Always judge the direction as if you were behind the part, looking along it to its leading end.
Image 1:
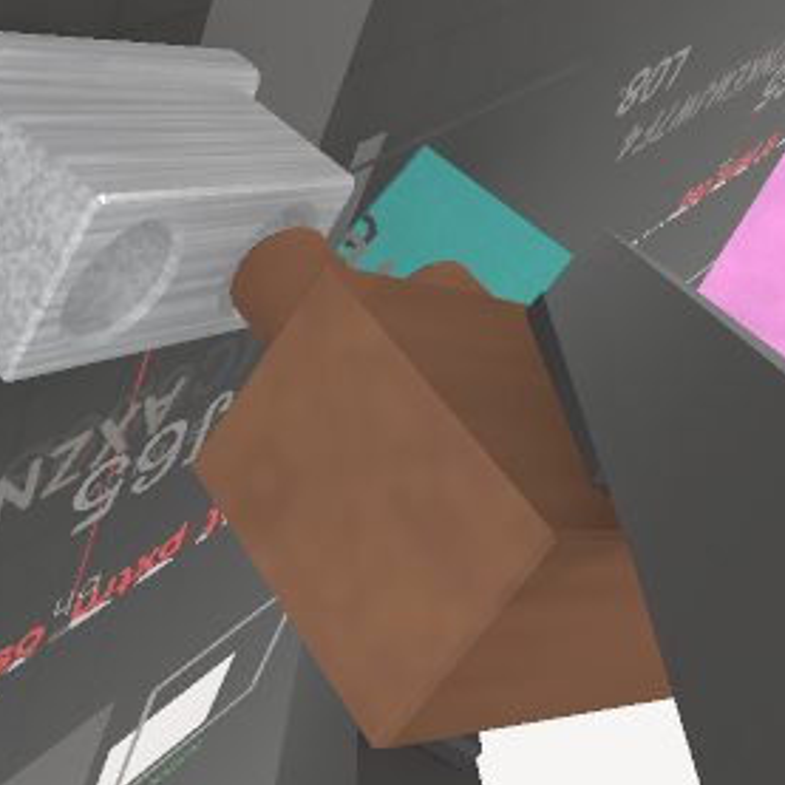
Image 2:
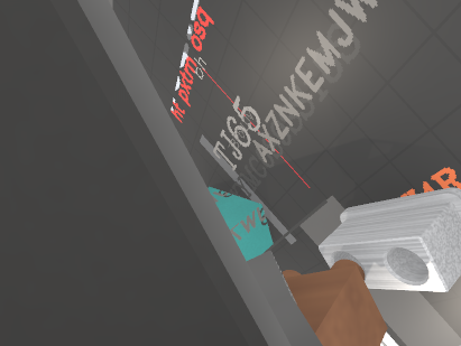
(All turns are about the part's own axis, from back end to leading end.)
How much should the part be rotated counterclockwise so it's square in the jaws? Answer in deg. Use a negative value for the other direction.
-4
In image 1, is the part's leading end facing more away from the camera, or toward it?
away
